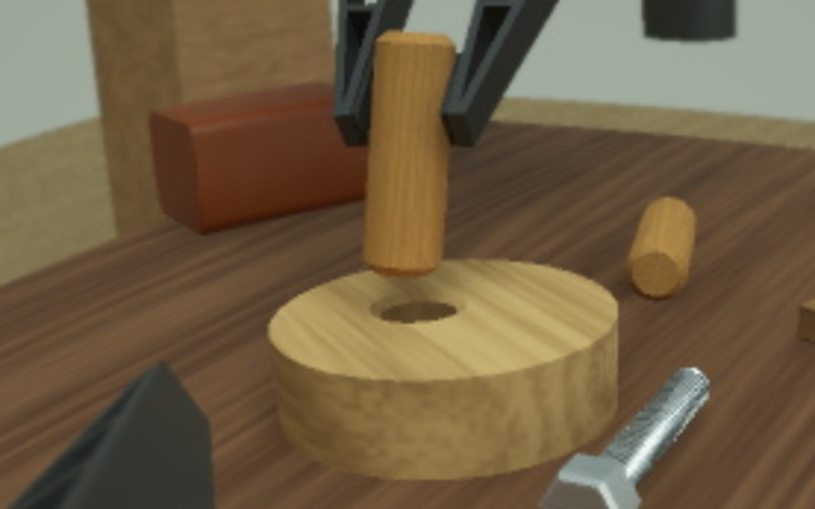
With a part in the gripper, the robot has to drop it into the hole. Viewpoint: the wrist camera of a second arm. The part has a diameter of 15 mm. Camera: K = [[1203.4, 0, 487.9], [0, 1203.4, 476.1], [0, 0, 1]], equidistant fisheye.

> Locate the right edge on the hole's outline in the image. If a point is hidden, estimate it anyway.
x=457, y=303
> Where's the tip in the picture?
x=401, y=272
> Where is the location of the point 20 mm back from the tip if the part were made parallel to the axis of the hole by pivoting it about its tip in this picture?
x=394, y=169
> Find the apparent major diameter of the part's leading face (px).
57
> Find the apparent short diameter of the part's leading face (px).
10
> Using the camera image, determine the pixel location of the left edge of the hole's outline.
x=378, y=309
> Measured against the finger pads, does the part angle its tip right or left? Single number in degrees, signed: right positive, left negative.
-5
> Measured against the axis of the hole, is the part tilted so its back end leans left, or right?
right
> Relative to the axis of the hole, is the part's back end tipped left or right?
right
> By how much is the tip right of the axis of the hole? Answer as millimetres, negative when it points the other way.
-3
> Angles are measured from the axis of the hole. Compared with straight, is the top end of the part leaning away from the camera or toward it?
Away
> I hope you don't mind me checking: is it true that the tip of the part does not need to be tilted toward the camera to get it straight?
Yes
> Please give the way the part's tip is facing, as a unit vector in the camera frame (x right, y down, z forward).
[-0.07, 0.94, 0.34]
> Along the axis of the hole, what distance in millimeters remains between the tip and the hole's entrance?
8 mm
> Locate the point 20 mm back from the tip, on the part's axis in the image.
x=407, y=167
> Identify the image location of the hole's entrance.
x=417, y=306
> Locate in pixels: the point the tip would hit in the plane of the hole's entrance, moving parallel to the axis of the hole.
x=404, y=309
